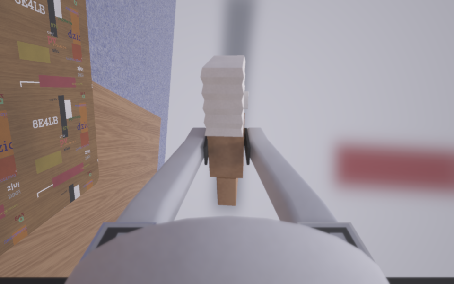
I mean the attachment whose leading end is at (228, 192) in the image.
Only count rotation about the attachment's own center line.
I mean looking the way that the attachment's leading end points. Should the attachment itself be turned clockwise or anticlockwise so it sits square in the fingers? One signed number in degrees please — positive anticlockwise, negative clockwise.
+5
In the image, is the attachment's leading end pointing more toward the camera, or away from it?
Away
